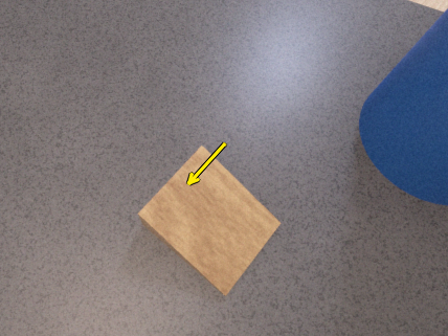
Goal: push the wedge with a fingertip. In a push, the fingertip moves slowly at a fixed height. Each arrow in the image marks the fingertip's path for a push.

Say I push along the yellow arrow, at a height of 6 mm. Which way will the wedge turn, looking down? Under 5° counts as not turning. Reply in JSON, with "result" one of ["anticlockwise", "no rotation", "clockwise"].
{"result": "anticlockwise"}
